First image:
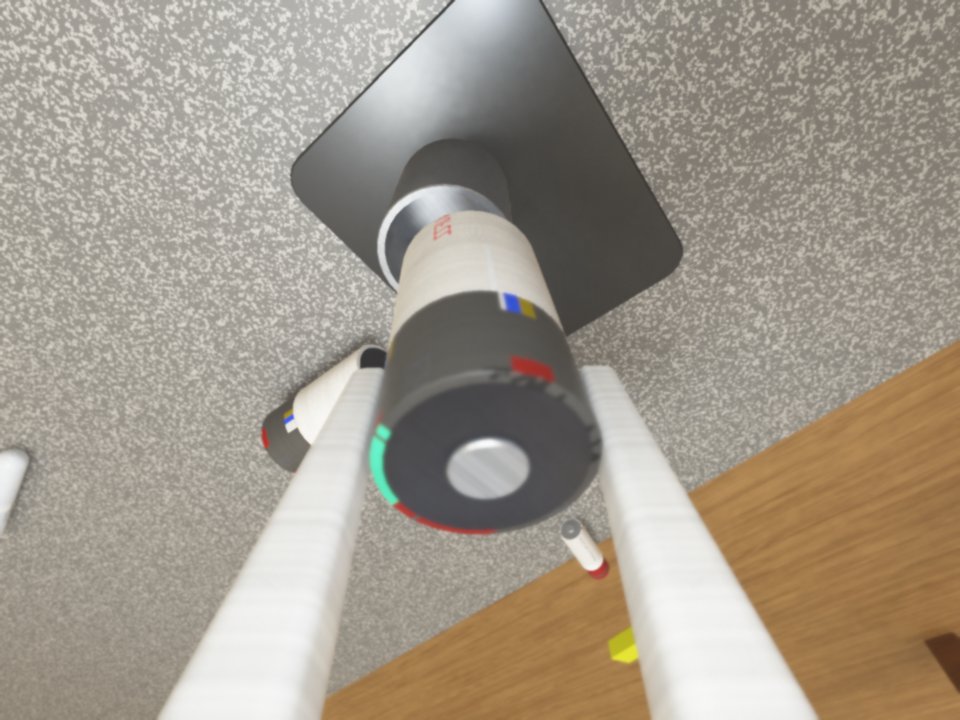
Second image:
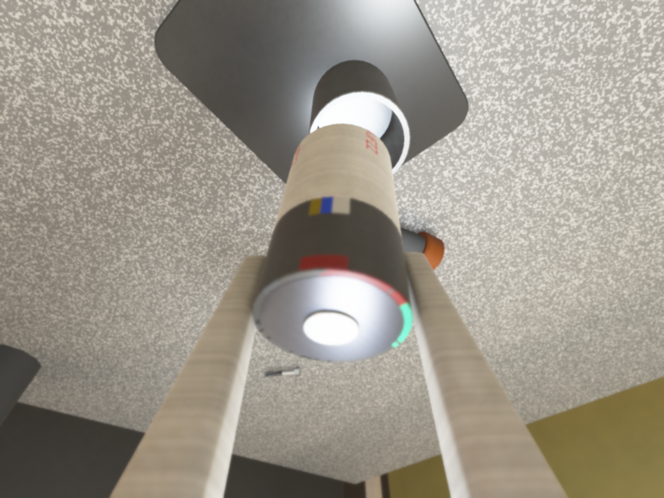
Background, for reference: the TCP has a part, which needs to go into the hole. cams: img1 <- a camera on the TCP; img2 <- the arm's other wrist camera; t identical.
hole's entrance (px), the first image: (446, 254)
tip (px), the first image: (470, 277)
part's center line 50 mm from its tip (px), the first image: (483, 414)
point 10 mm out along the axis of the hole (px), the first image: (444, 272)
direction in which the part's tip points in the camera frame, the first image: [-0.06, -0.58, 0.81]
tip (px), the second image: (341, 170)
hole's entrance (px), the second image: (358, 145)
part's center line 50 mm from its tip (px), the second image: (334, 283)
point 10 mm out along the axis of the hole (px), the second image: (360, 157)
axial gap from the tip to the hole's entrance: 15.8 mm
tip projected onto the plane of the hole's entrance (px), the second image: (340, 150)
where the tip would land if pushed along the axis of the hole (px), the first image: (471, 249)

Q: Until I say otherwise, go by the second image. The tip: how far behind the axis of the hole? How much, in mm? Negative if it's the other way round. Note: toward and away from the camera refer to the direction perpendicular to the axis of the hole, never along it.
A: 0.9

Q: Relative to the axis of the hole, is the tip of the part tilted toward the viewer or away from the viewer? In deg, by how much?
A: toward, 2°

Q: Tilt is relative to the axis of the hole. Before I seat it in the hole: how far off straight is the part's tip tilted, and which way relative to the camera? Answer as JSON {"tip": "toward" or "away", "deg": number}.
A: {"tip": "toward", "deg": 2}
